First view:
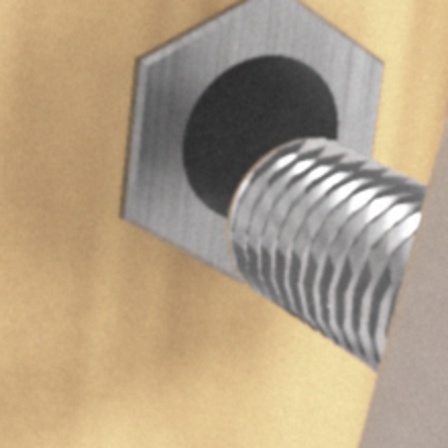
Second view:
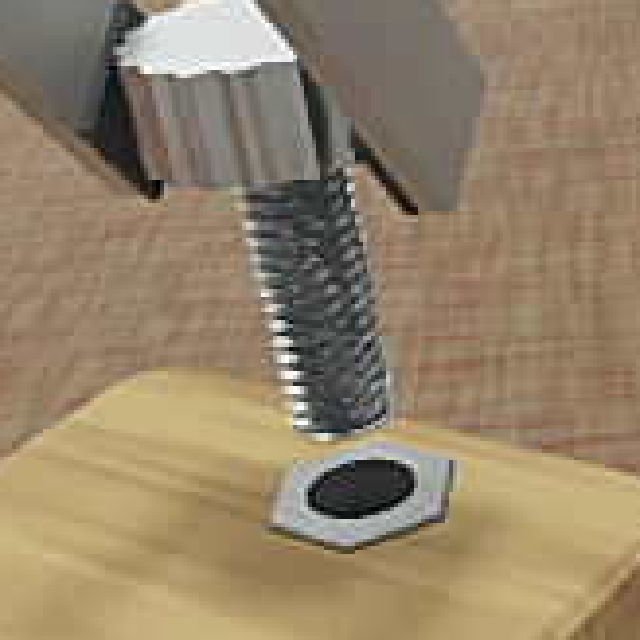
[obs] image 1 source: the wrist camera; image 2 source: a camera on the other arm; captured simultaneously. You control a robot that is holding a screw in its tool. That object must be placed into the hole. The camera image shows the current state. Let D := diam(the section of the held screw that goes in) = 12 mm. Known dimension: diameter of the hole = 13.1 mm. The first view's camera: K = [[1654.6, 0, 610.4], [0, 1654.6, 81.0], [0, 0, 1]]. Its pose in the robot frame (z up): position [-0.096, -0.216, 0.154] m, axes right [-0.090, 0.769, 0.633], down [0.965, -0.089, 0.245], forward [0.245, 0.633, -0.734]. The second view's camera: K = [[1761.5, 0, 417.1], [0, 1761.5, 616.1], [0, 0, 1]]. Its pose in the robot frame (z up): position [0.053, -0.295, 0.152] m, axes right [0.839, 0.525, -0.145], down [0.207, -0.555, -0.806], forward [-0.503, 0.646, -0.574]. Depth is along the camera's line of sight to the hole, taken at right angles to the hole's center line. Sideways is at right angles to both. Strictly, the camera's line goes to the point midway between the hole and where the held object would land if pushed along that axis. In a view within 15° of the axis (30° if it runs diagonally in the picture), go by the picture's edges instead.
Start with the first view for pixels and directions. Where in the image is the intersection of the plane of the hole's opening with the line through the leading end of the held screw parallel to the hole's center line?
(223, 170)
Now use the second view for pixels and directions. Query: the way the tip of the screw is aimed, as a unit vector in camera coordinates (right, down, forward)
[0.16, 0.81, 0.56]
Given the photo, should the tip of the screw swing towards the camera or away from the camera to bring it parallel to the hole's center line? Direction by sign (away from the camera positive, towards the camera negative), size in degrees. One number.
0.7
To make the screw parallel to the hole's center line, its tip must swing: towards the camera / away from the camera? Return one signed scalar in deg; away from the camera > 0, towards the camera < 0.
0.7
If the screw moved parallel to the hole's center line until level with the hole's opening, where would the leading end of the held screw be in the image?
(360, 505)
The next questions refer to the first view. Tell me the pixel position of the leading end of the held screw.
(300, 217)
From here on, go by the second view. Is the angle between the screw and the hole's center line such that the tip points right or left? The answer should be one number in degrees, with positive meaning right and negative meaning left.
1.0
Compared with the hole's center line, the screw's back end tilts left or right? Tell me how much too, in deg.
1.0° left
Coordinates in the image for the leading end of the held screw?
(343, 417)
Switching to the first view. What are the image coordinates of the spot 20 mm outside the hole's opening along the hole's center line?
(407, 220)
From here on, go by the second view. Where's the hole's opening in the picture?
(361, 488)
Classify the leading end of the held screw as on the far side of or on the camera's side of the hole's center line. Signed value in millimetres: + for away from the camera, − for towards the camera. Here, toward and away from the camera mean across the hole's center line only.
-3.8
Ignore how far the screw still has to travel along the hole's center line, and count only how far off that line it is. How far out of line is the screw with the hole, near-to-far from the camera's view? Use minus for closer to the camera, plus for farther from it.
-3.8 mm
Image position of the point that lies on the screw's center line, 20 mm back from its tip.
(307, 250)
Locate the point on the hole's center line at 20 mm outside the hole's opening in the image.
(331, 333)
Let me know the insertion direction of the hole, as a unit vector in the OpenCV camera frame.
[0.15, 0.81, 0.57]
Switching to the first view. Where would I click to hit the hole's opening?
(262, 138)
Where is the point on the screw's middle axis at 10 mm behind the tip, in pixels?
(376, 261)
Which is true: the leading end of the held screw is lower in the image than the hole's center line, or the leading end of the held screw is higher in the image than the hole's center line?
lower
